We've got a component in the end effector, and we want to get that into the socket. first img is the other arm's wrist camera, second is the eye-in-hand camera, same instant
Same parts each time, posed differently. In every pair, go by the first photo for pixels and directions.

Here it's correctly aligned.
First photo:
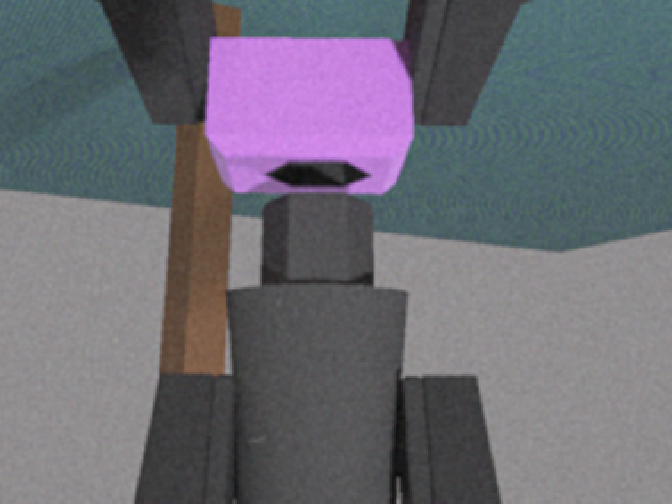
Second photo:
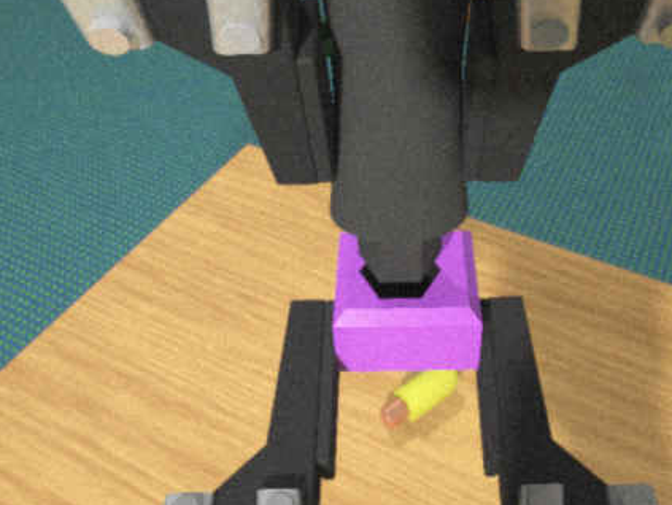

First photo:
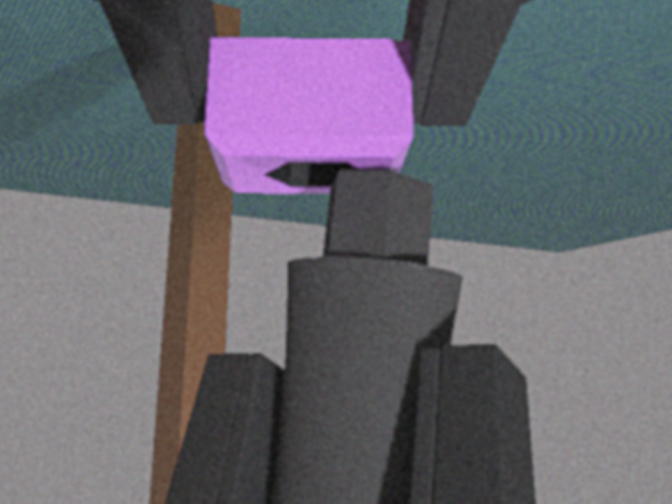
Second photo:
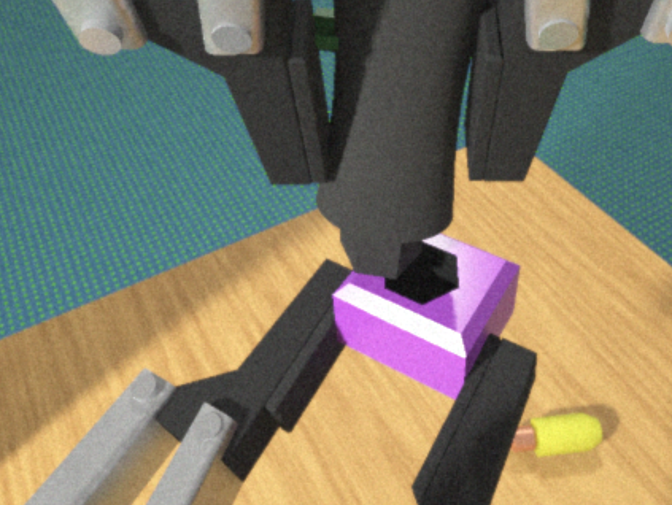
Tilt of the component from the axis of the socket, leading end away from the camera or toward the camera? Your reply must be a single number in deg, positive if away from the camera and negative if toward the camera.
0.6

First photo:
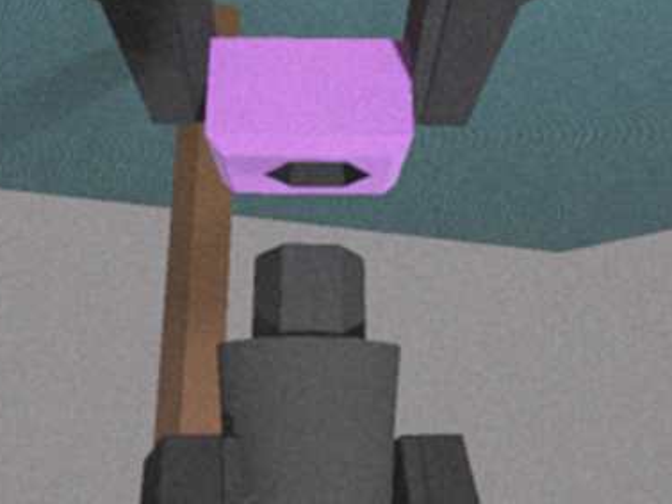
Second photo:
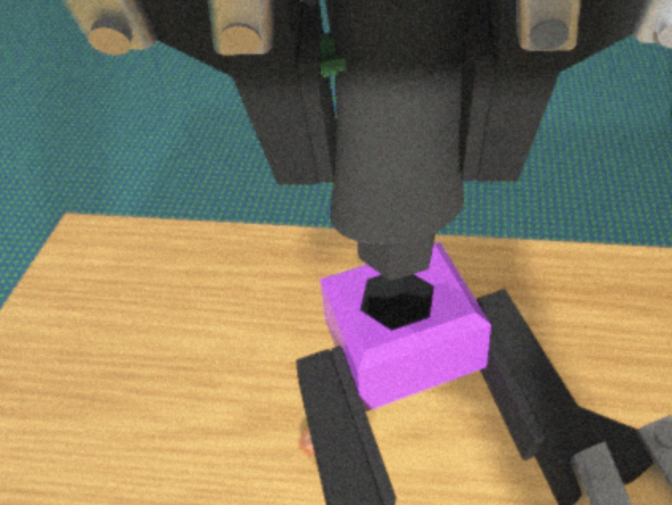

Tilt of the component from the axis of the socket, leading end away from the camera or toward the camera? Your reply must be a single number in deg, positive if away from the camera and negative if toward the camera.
3.9

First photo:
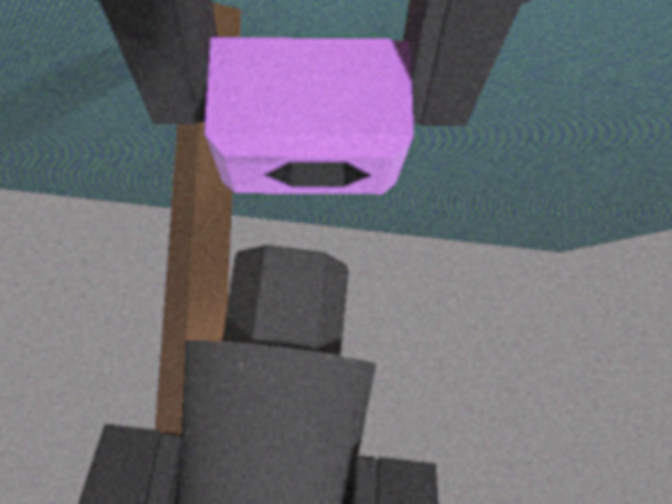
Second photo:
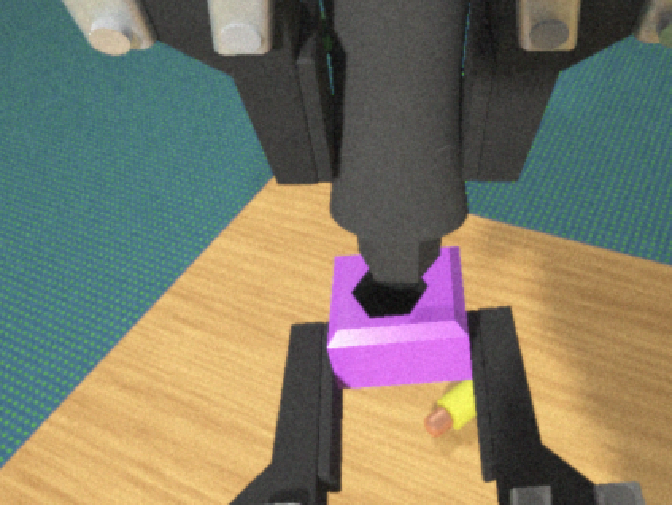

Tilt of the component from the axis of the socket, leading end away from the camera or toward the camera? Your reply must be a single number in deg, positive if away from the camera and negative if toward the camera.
0.7
